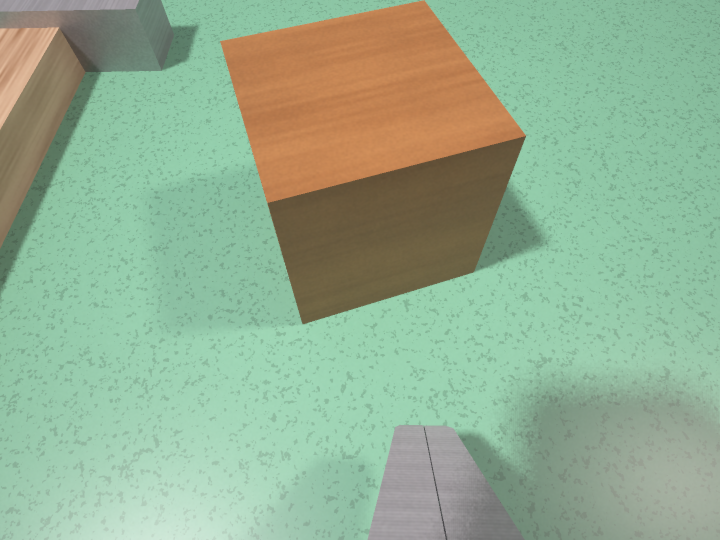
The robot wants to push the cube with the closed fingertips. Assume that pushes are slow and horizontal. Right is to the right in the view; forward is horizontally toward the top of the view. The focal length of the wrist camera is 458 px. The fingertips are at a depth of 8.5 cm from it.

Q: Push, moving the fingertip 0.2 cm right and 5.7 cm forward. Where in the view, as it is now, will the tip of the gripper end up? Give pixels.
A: (412, 196)

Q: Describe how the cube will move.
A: It slides, and turns counterclockwise by about 15° (seen from above).

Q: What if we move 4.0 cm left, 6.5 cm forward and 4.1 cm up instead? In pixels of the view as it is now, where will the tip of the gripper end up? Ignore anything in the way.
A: (200, 20)

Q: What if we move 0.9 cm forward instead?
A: (419, 383)

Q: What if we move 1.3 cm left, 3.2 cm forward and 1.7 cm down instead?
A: (357, 318)

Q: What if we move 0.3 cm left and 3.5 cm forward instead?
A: (399, 271)

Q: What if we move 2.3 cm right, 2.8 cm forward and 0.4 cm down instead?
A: (513, 307)

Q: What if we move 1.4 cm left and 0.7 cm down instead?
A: (348, 441)
